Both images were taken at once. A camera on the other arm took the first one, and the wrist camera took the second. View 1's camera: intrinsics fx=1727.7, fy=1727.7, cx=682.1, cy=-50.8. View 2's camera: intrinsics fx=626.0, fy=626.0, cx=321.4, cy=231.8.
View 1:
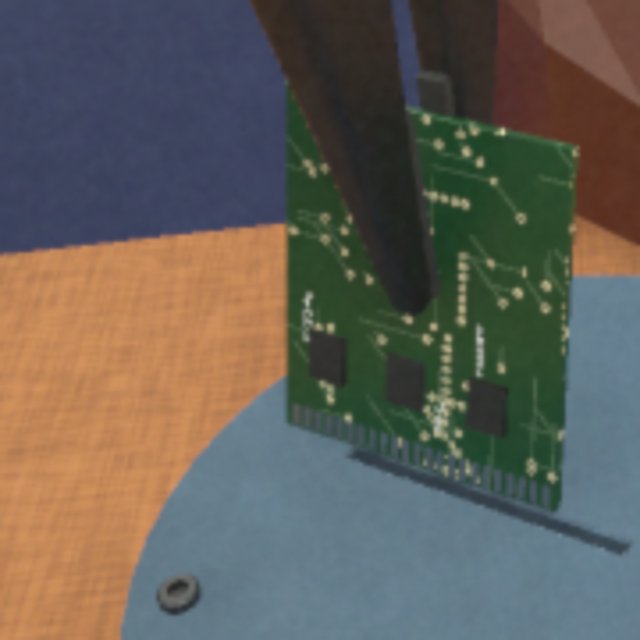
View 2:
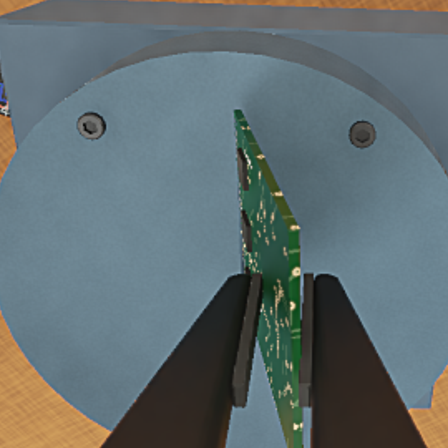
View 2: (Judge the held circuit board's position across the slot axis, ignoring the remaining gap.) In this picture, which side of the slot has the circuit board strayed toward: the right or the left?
It has strayed toward the left.
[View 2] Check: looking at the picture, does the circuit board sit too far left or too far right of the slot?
Too far left
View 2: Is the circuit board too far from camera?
No
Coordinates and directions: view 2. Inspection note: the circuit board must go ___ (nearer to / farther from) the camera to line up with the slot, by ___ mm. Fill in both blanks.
Farther from, 10.7 mm
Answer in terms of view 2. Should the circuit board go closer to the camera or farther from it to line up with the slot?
Farther
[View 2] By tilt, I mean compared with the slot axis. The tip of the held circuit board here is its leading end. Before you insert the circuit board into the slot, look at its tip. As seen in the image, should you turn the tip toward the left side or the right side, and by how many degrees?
The right side, 14 degrees
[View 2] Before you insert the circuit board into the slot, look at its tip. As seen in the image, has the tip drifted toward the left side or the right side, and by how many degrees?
The left side, 14 degrees
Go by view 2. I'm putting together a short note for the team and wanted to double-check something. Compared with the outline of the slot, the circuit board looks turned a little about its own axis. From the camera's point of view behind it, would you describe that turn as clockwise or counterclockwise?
Counterclockwise
